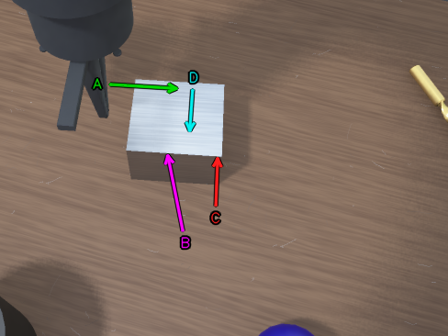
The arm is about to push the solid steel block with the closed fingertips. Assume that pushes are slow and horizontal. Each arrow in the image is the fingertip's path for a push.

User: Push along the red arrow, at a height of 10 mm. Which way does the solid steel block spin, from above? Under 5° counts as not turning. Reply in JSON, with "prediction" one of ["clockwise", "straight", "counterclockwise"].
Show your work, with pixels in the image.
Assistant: The push goes from [215, 205] to [217, 158].
In the image, it goes mostly up.
The center of mass is at [176, 132]. Projected to the push's height, it's at [176, 141].
The push's line passes right of the center of mass.
Pushing up, right of the center of mass, turns it counterclockwise.
Answer: {"prediction": "counterclockwise"}
